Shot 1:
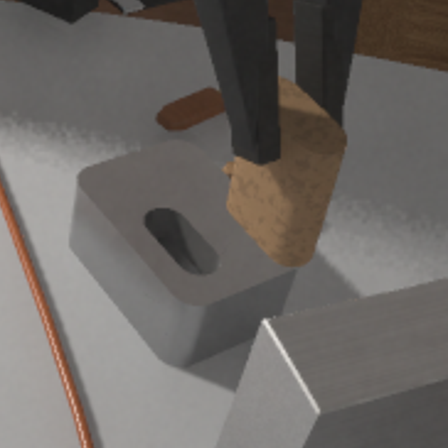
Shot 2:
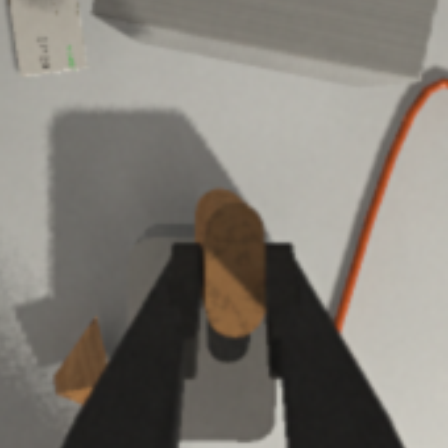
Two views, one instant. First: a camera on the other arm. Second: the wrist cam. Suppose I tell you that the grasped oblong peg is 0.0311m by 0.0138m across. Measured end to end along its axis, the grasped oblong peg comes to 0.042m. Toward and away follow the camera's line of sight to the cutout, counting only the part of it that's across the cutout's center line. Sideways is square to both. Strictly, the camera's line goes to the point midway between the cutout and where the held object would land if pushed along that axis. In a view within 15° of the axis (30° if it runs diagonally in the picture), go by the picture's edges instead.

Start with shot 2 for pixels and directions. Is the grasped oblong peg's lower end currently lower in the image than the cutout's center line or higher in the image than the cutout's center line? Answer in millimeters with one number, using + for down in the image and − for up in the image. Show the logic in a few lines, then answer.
Leading end at [219, 242], cutout at [228, 315]
Gap along the axis ≈ 31.1 mm
Pushed straight in, it lands at [221, 225]
Its miss has a component of 90.6 px up in the image
Scale that way ≈ 3.03 px/mm
Offset = 90.6 / 3.03 = 29.9 mm
So: -29.9
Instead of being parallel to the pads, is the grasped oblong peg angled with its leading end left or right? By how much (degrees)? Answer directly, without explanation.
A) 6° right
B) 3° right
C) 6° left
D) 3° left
C
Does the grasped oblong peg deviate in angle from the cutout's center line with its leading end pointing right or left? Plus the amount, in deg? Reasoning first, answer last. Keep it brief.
Leading end at [219, 242]
30 mm back along its center line: [230, 260]
If it were straight, that would be at [217, 265]
The difference has a component of 12.7 px right
At about 4.05 px/mm, that's 12.7 / 4.05 = 3.1 mm
Its rear end leans asin(3.1 / 30) = 6° that way, so its leading end points left
So: Left, 6°
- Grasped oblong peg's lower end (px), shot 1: [269, 226]
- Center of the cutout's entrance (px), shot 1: [181, 240]
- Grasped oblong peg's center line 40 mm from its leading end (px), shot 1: [295, 120]
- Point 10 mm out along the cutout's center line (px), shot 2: [228, 324]
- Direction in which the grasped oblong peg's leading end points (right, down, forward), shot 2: [-0.10, -0.02, 0.99]
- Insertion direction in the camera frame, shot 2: [0.00, -0.05, 1.00]
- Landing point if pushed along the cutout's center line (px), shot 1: [245, 302]
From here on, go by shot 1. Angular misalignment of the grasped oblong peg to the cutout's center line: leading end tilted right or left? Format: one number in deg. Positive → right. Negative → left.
2
